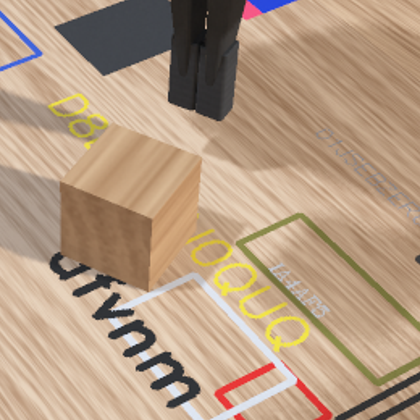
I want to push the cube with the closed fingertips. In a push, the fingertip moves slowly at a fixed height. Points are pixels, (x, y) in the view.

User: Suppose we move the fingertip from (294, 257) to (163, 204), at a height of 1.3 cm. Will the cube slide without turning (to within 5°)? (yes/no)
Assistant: no
